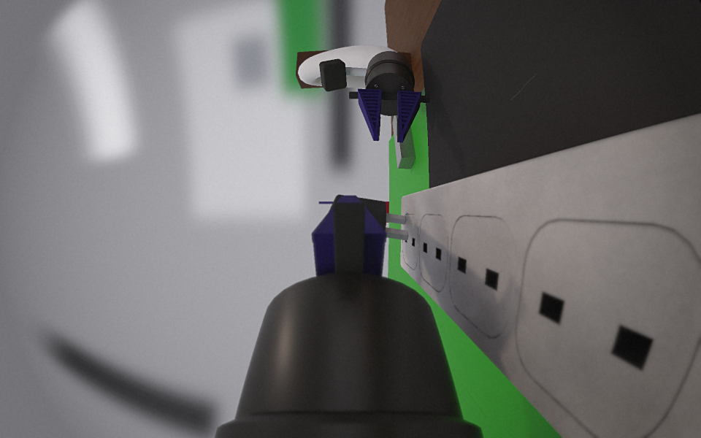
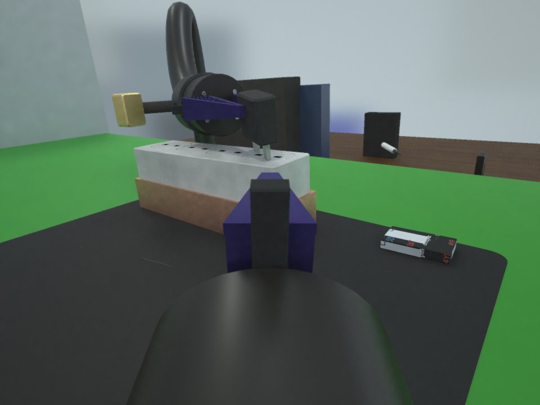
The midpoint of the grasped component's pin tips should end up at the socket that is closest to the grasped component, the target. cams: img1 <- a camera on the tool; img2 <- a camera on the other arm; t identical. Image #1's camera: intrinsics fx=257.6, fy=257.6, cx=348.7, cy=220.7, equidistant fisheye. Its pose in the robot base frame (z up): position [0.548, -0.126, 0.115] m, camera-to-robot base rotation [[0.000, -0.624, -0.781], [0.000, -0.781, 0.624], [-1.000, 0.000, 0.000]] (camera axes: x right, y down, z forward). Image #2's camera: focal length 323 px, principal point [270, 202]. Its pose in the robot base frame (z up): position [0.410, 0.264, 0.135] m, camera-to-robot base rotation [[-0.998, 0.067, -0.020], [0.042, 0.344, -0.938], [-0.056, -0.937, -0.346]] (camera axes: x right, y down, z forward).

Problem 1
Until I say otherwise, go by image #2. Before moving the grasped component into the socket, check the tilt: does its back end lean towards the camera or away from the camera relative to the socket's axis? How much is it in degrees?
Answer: Towards, 9°
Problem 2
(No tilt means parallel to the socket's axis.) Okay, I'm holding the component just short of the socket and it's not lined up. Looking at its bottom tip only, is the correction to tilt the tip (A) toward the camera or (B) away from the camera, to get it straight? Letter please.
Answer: A
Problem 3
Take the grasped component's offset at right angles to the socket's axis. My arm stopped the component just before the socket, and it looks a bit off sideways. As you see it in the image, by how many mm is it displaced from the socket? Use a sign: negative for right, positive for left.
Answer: +5.2 mm
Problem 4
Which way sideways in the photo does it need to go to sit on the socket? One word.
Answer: right
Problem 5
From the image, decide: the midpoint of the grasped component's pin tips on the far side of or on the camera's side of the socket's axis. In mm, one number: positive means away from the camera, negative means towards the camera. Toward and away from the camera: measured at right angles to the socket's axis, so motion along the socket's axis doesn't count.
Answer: -7.2
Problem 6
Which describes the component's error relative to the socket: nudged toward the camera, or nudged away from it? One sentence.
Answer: It's nudged toward the camera.
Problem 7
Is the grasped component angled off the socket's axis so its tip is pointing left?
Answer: No
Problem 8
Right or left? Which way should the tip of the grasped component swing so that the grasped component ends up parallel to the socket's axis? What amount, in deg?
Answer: Left, 3°
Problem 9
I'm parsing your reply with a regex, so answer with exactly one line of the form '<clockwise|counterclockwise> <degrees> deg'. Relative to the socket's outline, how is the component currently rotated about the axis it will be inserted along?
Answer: clockwise 26 deg
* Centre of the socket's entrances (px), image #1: [409, 240]
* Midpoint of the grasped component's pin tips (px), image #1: [406, 227]
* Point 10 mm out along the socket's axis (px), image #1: [395, 240]
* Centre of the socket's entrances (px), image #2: [267, 155]
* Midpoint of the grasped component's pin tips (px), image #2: [262, 155]
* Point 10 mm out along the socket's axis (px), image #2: [267, 144]
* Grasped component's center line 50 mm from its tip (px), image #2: [255, 97]
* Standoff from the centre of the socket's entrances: 2.1 mm
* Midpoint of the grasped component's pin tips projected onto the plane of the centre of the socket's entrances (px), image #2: [262, 157]
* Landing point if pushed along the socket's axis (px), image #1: [409, 227]
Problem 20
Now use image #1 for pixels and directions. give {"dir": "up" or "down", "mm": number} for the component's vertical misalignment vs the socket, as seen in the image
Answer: {"dir": "up", "mm": 8.9}
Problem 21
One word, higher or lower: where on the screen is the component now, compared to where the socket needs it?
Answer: higher
